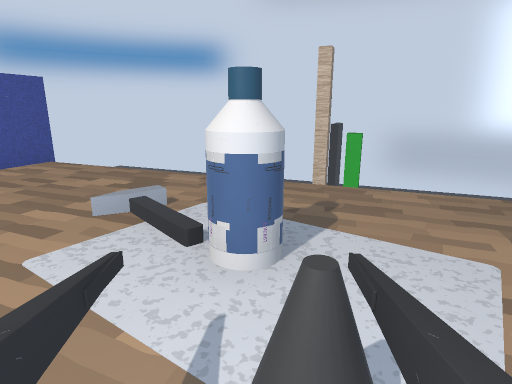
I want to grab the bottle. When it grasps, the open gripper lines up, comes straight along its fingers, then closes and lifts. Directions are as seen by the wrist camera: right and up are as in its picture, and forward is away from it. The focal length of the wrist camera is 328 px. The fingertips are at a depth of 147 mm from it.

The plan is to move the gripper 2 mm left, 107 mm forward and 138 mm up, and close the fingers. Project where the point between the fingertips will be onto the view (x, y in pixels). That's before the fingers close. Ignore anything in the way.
(240, 52)

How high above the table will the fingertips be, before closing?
174 mm

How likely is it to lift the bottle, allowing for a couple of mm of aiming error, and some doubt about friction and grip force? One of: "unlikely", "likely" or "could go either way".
unlikely

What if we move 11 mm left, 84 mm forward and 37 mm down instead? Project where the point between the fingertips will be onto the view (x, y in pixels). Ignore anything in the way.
(227, 286)

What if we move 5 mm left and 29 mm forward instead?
(230, 248)

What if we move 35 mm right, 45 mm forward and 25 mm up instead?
(300, 201)

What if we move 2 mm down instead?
(235, 263)
